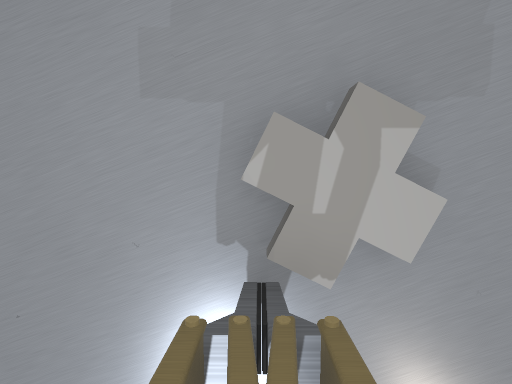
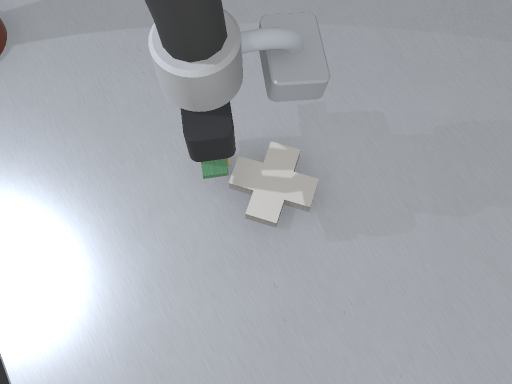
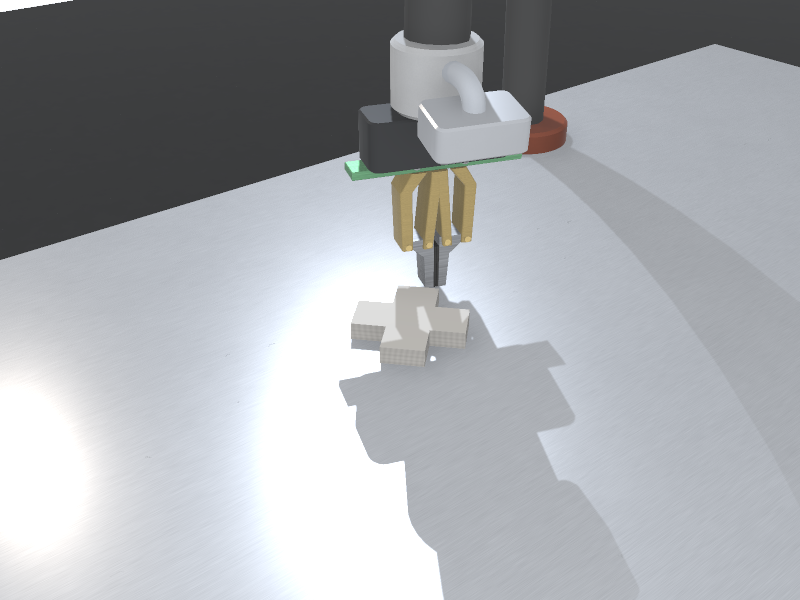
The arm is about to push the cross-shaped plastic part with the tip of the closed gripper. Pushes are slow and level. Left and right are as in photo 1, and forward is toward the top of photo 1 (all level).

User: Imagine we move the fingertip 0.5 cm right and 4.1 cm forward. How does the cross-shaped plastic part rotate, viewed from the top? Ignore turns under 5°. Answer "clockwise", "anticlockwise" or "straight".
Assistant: clockwise

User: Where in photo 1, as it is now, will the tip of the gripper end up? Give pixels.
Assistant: [274, 208]

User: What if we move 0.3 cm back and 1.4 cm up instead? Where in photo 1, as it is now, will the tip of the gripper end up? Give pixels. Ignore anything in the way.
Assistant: [261, 326]

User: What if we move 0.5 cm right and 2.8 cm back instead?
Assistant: [272, 361]

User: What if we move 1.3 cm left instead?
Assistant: [232, 301]

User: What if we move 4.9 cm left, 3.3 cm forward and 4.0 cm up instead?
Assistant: [95, 259]
